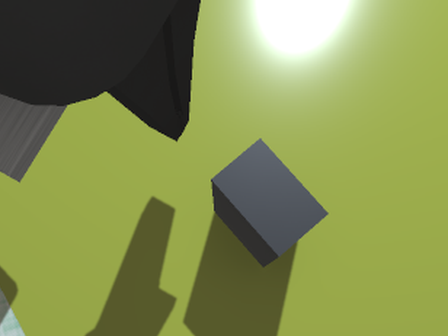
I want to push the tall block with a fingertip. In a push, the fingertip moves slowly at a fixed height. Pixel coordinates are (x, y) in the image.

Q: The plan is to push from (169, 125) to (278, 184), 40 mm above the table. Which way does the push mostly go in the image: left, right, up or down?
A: right

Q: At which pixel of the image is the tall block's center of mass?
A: (261, 212)

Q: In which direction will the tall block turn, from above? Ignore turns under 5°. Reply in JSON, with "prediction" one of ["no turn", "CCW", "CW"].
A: {"prediction": "CW"}
